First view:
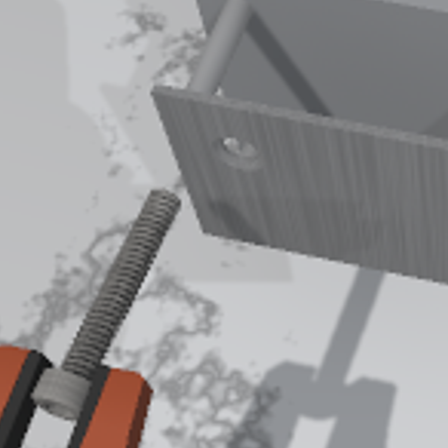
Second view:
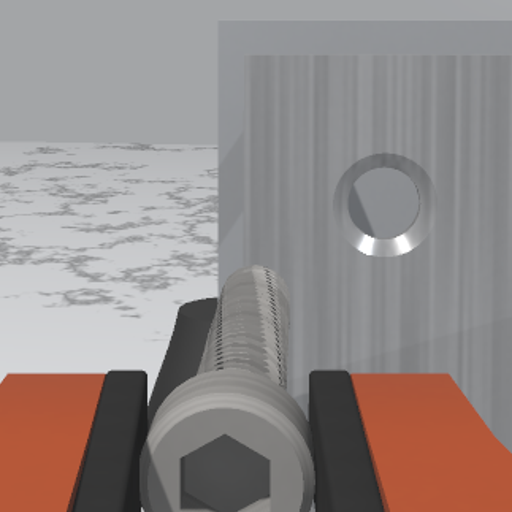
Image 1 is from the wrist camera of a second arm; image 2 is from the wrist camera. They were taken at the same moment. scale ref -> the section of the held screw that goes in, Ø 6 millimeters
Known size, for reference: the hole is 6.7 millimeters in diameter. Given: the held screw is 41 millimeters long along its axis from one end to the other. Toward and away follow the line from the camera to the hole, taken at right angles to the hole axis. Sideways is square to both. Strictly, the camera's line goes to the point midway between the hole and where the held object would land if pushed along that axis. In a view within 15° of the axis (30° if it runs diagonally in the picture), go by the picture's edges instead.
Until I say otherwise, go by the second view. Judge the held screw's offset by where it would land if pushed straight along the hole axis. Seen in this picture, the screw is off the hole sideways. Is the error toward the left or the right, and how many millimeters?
Toward the left, 12 mm

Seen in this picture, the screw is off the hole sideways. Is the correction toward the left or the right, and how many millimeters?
Toward the right, 12 mm

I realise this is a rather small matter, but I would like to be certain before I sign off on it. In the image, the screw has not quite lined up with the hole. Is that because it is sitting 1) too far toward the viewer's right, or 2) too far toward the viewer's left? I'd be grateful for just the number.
2

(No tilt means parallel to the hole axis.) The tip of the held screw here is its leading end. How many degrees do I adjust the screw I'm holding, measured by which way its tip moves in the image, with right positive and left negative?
-3°

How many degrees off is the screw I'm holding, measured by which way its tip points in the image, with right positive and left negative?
3°

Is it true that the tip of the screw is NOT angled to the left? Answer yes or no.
yes

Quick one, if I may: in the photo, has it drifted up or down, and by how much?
Down, 7 mm
